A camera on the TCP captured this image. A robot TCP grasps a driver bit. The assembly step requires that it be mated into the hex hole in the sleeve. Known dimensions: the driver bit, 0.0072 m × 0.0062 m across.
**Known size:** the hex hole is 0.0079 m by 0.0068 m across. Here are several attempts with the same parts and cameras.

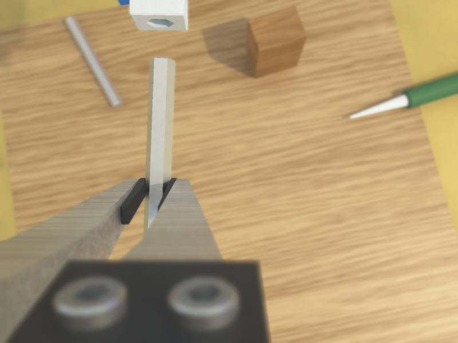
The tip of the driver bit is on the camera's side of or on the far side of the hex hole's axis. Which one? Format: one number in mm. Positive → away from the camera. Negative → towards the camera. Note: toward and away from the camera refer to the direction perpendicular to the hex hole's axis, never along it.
-2
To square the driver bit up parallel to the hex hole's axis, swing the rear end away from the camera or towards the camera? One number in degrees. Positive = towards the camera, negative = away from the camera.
1.0
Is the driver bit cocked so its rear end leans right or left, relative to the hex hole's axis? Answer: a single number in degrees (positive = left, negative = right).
2.0
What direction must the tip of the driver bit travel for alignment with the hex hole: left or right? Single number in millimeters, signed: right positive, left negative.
-1
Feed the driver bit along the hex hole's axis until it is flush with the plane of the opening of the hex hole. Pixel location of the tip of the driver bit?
(162, 21)
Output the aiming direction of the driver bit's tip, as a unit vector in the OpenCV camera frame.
[0.04, -1.00, -0.01]

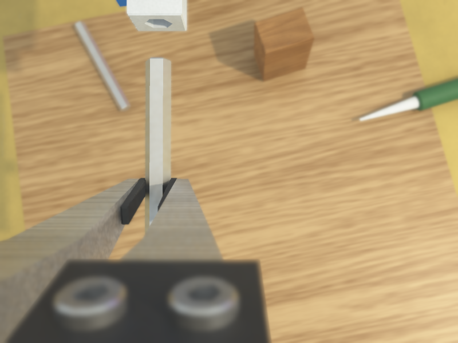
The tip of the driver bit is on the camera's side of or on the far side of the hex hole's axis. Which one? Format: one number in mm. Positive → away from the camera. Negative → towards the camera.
0
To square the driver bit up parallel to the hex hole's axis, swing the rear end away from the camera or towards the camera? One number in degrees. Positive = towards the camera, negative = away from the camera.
0.0
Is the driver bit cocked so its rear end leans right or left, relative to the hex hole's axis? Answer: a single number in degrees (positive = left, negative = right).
0.0
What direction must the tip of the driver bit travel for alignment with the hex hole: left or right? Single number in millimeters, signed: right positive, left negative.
0
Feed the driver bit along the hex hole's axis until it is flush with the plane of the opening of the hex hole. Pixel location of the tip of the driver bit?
(158, 23)
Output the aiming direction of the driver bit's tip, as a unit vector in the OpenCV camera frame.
[0.00, -1.00, 0.02]

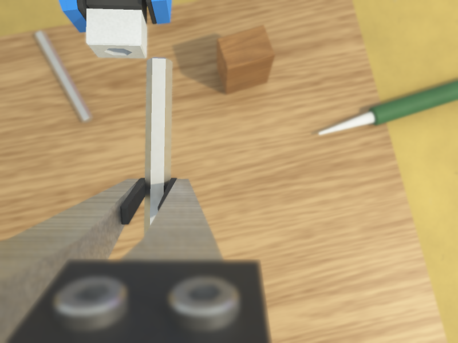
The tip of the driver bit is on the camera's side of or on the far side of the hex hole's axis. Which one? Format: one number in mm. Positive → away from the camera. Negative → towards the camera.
-5
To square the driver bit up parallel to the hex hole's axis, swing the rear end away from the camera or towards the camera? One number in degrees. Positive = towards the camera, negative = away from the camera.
0.4
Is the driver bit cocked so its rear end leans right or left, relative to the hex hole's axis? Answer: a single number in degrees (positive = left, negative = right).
0.6
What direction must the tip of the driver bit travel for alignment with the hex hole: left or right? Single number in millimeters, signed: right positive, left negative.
-11
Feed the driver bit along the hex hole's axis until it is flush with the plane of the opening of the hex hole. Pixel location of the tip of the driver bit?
(159, 49)
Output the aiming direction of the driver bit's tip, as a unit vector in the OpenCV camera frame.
[0.01, -1.00, 0.01]

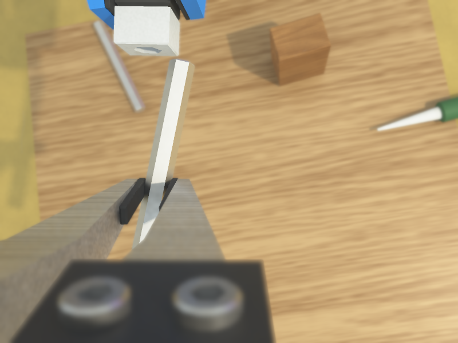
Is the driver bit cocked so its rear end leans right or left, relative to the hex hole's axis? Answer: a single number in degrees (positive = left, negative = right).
9.3
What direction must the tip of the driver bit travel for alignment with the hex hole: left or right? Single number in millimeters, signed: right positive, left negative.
-10
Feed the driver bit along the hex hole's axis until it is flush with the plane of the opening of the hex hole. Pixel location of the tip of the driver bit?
(183, 52)
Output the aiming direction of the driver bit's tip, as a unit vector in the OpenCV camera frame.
[0.20, -0.98, -0.01]

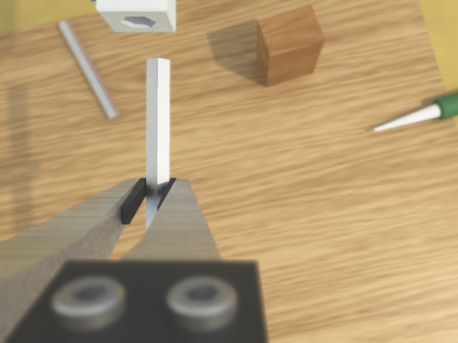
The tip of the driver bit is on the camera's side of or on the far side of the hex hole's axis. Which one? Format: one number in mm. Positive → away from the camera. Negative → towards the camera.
26
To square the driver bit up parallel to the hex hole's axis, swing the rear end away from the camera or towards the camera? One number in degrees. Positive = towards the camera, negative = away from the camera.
0.7
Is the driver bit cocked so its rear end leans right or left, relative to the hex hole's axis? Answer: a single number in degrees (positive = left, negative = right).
0.1
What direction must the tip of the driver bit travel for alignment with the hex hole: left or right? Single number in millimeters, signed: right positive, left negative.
-5
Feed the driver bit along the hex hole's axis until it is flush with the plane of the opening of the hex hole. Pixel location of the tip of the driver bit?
(158, 55)
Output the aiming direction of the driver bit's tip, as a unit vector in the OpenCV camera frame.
[0.00, -1.00, 0.01]

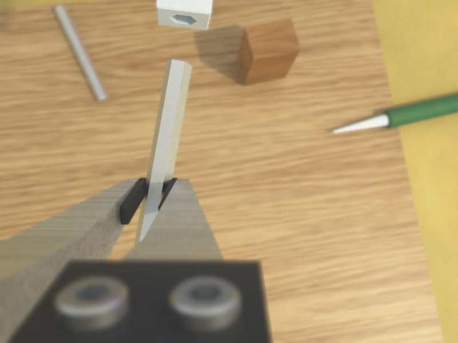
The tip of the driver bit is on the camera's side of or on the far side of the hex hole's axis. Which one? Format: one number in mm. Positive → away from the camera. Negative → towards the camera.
0
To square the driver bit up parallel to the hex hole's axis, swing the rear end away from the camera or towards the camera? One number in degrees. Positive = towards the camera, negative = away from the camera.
-0.1
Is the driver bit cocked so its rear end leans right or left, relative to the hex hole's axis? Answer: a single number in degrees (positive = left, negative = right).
5.5
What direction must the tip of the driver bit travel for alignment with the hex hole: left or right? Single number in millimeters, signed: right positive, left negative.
0
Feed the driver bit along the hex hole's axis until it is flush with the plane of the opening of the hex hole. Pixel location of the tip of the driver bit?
(183, 19)
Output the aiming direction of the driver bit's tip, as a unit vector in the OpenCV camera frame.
[0.17, -0.98, 0.04]

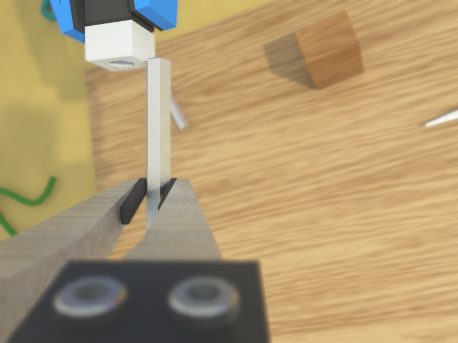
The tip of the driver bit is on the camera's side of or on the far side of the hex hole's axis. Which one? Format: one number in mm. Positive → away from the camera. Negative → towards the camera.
-6
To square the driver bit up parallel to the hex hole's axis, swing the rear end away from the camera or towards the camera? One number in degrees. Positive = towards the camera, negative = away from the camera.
0.5
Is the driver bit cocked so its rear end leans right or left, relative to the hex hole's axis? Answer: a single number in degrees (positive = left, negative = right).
1.6
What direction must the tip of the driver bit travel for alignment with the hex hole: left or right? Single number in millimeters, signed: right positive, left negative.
-10
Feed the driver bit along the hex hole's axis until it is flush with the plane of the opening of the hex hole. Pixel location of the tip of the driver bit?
(158, 59)
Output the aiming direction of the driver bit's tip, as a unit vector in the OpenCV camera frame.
[0.00, -1.00, 0.02]

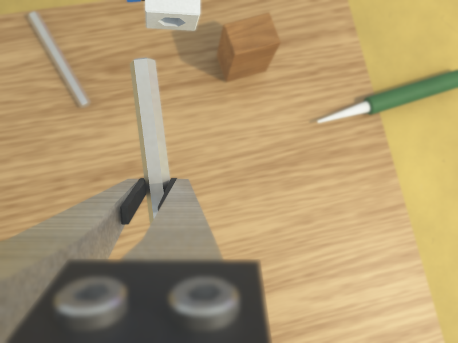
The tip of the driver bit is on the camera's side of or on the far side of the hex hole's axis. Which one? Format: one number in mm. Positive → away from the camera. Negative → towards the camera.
0
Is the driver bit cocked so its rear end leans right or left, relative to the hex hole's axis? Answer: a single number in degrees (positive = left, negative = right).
-7.3
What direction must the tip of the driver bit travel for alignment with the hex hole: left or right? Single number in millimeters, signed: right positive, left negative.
8
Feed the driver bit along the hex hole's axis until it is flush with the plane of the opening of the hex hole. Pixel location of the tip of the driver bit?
(142, 20)
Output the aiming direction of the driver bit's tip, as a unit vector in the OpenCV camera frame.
[-0.12, -0.99, 0.00]
